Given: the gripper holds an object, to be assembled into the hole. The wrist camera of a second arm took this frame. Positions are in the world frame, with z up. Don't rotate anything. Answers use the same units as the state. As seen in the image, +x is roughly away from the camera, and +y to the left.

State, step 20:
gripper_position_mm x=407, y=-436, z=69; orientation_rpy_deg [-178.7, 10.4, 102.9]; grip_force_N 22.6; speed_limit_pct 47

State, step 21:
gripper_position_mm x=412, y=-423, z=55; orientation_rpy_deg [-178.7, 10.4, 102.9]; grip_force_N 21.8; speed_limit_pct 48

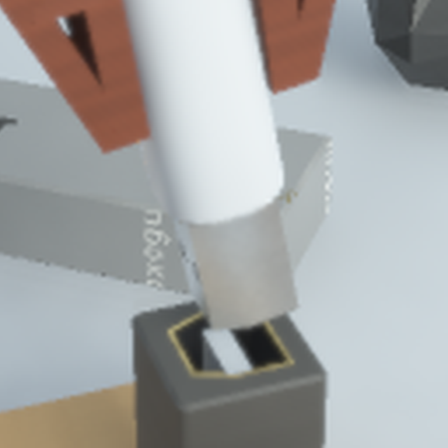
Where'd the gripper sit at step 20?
x=407, y=-436, z=69
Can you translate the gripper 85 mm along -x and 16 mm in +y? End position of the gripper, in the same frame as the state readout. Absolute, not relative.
x=327, y=-407, z=55
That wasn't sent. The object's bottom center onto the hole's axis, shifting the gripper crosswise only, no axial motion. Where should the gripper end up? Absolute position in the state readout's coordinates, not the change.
x=410, y=-421, z=55
